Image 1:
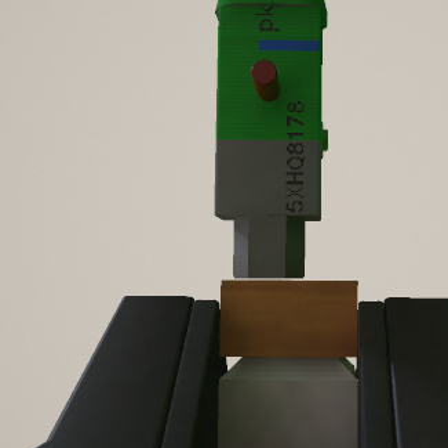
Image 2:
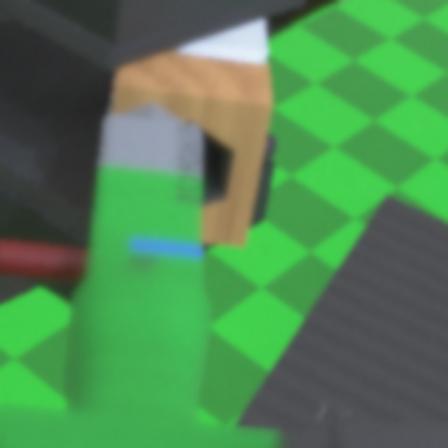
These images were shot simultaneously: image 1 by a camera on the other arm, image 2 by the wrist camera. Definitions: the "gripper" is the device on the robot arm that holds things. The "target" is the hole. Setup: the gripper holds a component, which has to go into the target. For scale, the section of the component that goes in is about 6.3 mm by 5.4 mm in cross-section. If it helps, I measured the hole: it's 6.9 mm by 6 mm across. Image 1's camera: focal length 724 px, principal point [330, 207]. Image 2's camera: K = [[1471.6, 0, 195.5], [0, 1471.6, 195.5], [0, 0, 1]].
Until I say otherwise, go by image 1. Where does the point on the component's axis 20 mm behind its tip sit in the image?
[272, 54]
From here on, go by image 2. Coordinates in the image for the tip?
[148, 140]
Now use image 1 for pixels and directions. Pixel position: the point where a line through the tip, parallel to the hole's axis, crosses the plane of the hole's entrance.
[268, 280]
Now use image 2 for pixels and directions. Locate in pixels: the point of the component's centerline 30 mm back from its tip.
[132, 431]
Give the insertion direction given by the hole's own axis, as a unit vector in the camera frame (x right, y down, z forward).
[0.00, -0.52, 0.86]
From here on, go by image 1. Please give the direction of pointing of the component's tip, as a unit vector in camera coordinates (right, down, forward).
[-0.01, 1.00, -0.10]
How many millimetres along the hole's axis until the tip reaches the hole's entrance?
0.2 mm
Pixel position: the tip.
[268, 278]
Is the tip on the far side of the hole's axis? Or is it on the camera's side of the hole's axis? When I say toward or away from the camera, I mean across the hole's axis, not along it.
Camera's side
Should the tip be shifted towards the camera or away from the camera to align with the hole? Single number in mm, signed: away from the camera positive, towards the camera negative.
2.5
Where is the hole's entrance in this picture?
[292, 280]
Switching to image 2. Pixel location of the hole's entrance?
[183, 169]
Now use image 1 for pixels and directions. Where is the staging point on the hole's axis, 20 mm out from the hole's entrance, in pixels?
[295, 64]
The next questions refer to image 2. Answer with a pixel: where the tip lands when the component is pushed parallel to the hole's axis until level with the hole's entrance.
[148, 139]
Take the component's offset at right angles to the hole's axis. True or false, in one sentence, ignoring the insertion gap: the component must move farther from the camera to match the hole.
True, it must move farther from the camera.
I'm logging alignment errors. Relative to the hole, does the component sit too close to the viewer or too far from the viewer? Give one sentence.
It sits too close to the viewer.
